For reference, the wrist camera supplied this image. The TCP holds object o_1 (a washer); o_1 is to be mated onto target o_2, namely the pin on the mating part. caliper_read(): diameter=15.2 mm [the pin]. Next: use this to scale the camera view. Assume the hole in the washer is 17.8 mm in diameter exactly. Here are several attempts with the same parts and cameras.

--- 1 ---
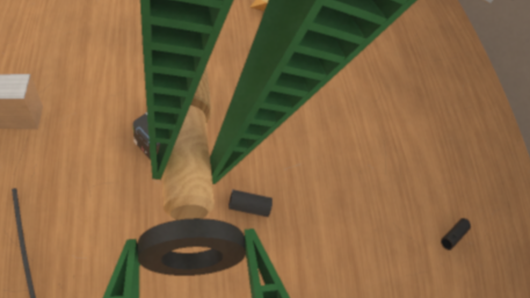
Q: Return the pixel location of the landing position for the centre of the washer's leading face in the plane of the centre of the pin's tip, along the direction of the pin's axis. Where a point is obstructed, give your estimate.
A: (189, 213)
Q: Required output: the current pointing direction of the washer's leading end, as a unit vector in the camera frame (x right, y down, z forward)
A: [-0.07, -0.85, 0.52]

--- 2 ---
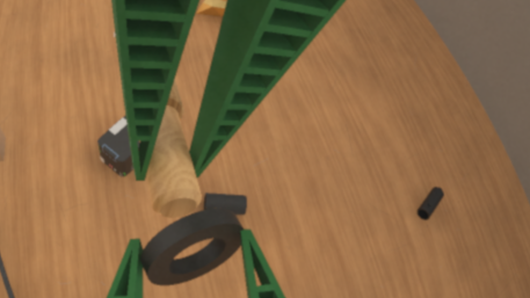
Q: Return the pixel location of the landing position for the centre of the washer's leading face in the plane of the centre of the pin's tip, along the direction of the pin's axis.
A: (181, 208)
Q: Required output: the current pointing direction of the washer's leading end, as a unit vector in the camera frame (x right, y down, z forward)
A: [-0.43, -0.74, 0.53]

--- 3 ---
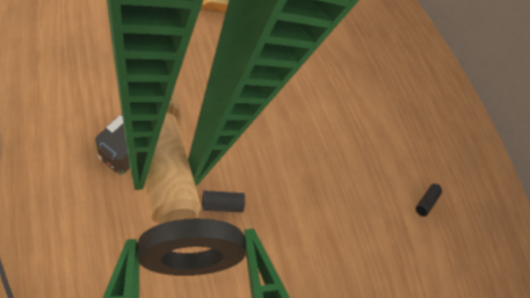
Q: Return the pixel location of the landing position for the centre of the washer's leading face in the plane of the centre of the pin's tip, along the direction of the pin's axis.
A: (184, 216)
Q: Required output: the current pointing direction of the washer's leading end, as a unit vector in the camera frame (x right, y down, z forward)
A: [-0.07, -0.85, 0.52]

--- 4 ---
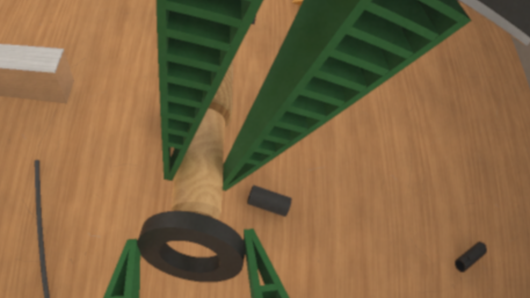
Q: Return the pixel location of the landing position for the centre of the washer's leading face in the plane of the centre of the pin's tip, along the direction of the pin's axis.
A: (195, 216)
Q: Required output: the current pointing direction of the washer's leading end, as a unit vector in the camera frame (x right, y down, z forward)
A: [0.20, -0.77, 0.61]

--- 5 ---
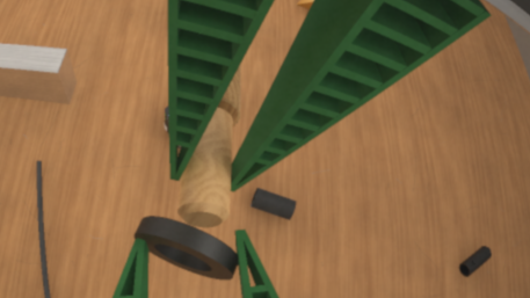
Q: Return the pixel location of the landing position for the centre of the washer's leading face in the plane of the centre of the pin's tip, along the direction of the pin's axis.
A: (191, 221)
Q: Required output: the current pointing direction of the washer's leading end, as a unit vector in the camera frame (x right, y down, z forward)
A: [0.37, -0.84, 0.38]

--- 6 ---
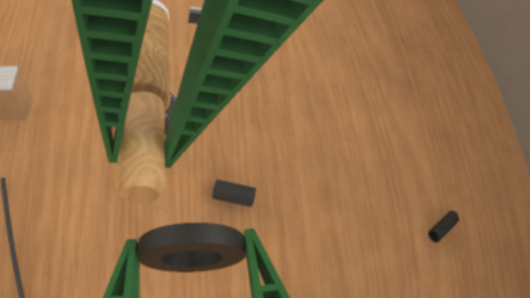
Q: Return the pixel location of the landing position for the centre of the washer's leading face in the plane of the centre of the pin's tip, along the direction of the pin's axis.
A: (188, 191)
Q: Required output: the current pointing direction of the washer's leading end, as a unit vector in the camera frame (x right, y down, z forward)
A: [-0.04, -0.89, 0.44]

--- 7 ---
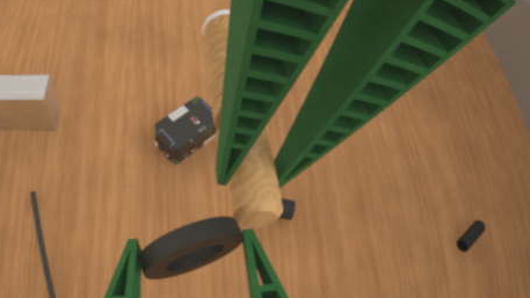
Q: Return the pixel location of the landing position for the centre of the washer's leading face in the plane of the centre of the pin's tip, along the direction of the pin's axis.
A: (187, 225)
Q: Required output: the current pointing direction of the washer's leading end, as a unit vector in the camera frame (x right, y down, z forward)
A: [-0.36, -0.85, 0.39]

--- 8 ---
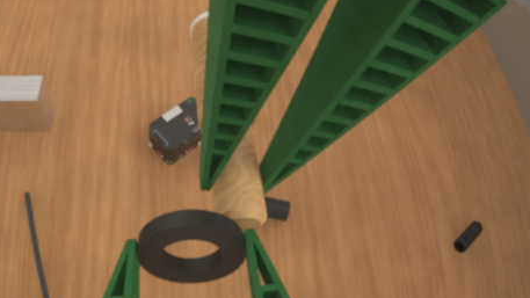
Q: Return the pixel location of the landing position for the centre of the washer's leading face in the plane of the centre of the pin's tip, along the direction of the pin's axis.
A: (190, 232)
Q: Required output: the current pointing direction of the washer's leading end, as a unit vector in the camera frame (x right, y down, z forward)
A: [-0.03, -0.74, 0.67]
